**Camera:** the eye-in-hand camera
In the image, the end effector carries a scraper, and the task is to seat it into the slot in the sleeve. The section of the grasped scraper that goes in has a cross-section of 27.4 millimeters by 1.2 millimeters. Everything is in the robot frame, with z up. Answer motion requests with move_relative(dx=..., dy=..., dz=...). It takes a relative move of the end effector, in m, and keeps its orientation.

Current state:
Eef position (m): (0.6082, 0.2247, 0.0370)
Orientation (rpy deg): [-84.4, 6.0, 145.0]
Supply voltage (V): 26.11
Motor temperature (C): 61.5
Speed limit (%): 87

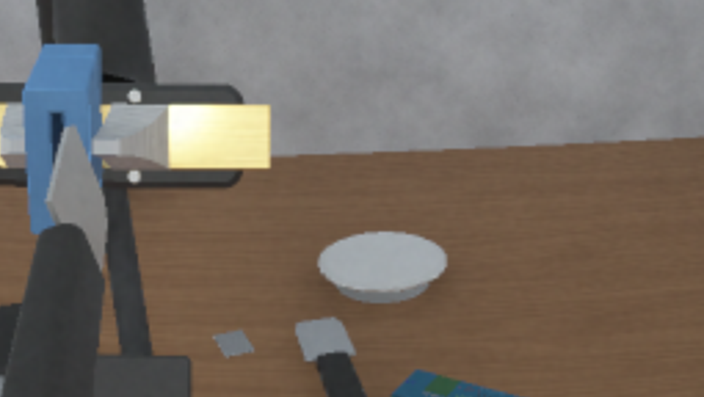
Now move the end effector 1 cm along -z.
move_relative(dx=0.0000, dy=0.0000, dz=-0.0100)
